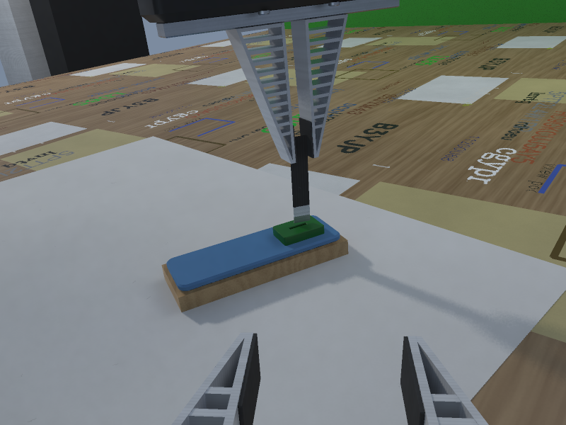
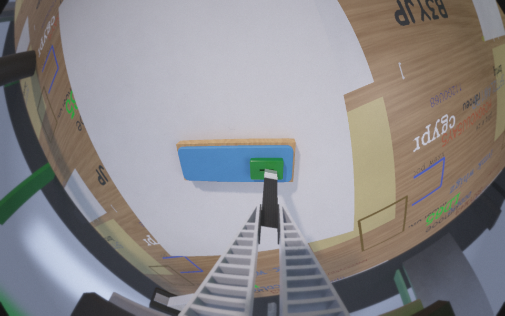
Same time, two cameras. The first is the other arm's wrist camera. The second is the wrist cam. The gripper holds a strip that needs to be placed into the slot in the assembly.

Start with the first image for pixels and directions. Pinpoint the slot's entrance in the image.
(298, 225)
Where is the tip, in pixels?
(302, 221)
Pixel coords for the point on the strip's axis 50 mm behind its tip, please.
(297, 137)
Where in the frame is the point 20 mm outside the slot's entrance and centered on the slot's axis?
(295, 192)
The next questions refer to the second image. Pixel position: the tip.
(271, 170)
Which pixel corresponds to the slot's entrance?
(266, 170)
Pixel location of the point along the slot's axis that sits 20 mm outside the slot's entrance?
(265, 186)
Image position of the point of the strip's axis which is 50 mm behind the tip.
(269, 226)
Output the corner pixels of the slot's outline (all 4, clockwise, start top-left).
(259, 169), (273, 169), (273, 171), (259, 171)
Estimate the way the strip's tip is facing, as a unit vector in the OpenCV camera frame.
[0.10, -0.53, 0.85]
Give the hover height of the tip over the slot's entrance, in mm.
1.3 mm
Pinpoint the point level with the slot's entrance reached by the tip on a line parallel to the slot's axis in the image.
(271, 169)
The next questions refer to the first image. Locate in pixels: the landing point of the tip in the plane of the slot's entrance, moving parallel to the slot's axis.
(302, 223)
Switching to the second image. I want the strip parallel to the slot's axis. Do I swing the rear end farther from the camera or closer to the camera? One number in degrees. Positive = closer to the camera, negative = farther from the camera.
6
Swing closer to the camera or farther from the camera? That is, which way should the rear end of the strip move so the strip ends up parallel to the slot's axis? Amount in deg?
closer, 6°
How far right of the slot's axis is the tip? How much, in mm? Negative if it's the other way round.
3.2
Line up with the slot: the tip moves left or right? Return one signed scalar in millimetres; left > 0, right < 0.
3.2
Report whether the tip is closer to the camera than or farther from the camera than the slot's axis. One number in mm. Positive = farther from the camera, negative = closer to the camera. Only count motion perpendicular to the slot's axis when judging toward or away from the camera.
-1.1
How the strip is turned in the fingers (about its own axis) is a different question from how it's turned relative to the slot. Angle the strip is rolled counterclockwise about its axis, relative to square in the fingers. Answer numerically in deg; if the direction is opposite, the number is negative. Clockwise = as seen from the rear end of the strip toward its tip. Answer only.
-13
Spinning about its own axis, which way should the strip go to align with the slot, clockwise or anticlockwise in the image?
It should go anticlockwise.
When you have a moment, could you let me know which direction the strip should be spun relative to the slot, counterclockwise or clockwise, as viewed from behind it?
Counterclockwise
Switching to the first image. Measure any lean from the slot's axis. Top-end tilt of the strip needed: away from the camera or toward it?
The top end needs tilting 6° away from the camera.
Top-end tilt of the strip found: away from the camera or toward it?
The top end is tilted 6° toward the camera.
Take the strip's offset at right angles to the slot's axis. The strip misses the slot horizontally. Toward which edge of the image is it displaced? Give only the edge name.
right
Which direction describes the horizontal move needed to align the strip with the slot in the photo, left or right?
Left
